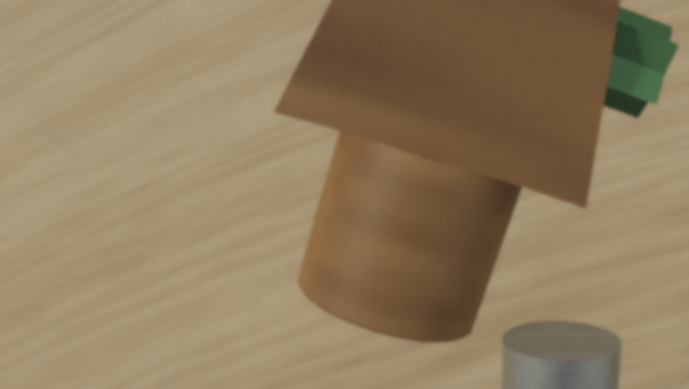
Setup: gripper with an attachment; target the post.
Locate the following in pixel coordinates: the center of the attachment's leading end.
[384, 305]

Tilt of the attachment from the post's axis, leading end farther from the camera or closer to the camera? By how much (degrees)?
closer, 1°

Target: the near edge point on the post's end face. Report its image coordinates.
[567, 361]

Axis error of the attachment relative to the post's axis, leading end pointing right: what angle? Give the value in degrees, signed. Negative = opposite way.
-18

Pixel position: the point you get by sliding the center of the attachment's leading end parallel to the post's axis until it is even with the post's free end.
[385, 332]

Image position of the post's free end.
[561, 339]

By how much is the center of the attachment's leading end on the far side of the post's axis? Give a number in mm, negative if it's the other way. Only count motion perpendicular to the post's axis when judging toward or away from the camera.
1.7

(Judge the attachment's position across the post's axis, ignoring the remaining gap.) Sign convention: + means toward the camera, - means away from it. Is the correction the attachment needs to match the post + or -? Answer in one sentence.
The correction is +.

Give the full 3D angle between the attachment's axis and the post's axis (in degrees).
18°
